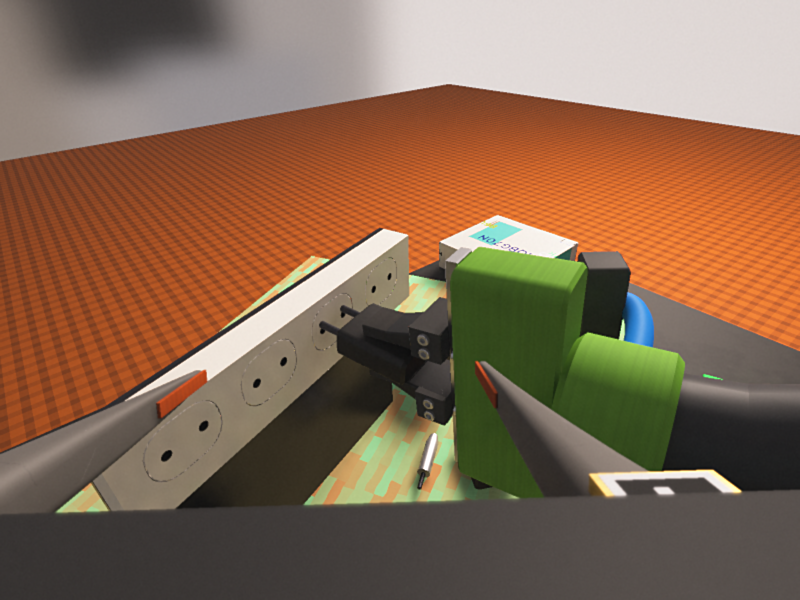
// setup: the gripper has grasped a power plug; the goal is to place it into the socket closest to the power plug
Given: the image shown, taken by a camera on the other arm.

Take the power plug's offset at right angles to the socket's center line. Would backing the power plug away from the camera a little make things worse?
No
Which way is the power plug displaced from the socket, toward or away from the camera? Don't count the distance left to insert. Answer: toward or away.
toward
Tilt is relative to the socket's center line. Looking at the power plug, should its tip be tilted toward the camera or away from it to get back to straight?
away
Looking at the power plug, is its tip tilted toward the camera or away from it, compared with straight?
toward
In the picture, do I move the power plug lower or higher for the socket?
Move it lower in the picture.
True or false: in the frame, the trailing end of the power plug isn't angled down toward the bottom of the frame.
False
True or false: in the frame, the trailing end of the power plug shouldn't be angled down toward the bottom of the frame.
True
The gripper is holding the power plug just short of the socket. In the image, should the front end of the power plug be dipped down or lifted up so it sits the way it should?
down
